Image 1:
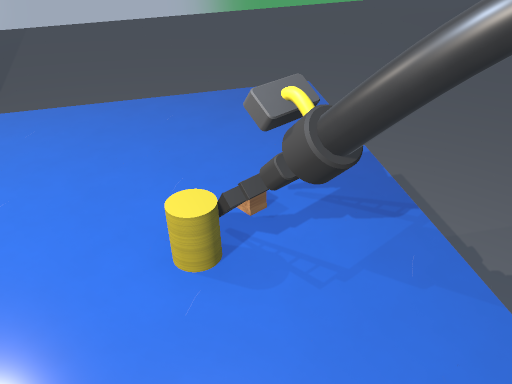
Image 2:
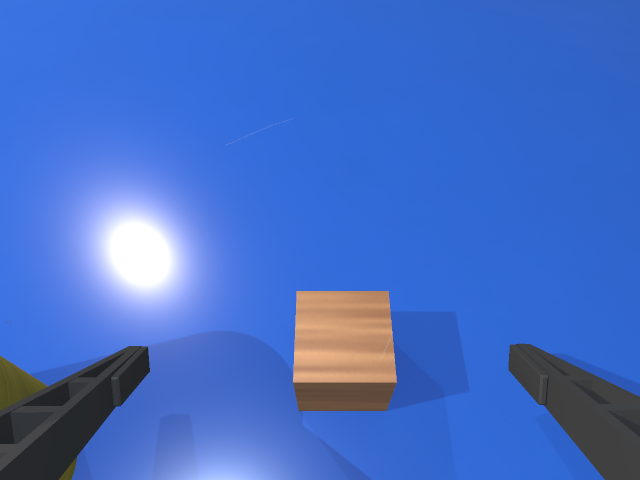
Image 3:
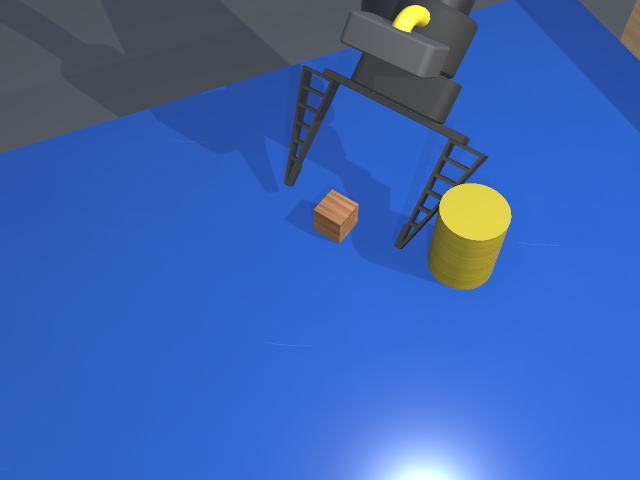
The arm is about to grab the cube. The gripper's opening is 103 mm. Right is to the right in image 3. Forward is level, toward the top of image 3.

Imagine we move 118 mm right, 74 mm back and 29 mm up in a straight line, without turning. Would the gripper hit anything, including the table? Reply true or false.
true
